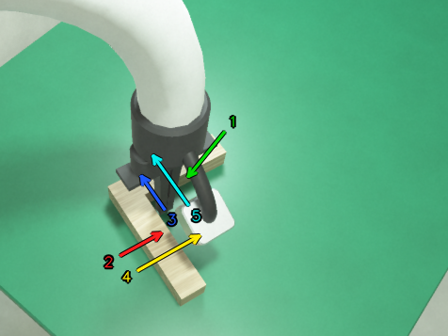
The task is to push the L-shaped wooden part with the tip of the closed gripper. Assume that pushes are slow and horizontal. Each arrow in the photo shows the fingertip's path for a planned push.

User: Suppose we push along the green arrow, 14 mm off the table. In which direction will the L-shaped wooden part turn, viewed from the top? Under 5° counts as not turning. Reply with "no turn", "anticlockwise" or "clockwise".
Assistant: no turn
